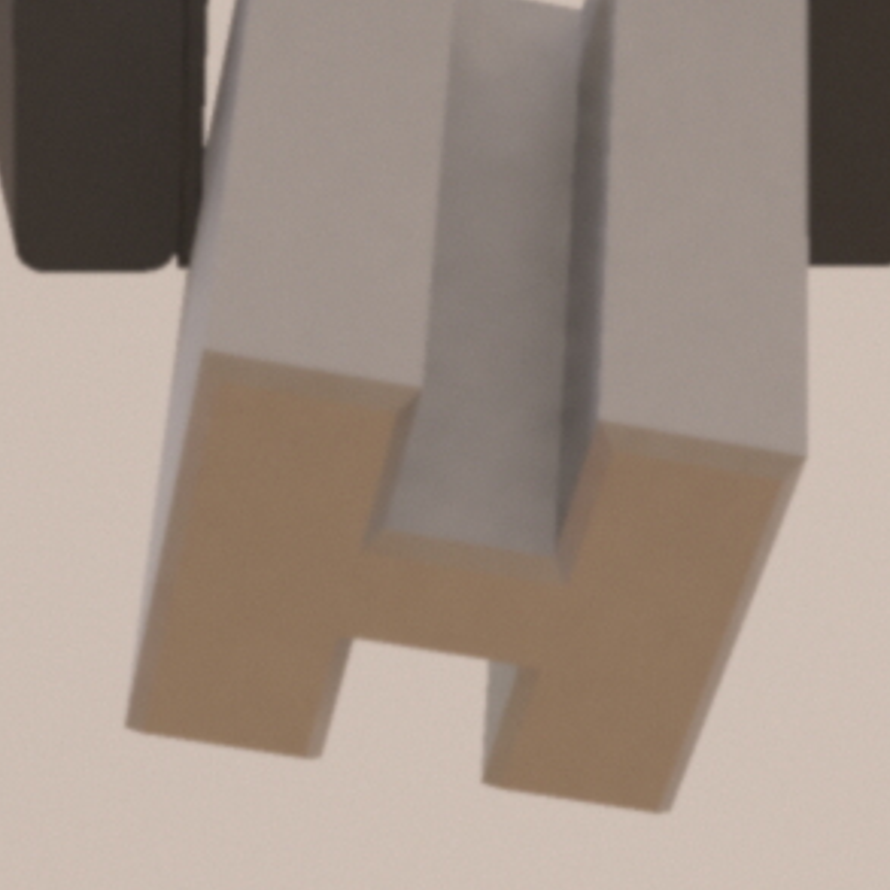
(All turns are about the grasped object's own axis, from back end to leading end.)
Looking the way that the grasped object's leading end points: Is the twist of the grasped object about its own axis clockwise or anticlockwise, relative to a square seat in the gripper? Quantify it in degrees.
Anticlockwise, 6°

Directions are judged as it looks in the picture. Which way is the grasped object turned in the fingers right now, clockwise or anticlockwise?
Clockwise

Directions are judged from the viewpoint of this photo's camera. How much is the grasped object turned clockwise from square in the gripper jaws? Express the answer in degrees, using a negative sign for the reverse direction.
6

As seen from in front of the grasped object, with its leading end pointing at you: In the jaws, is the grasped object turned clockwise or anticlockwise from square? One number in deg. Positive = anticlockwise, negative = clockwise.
-6
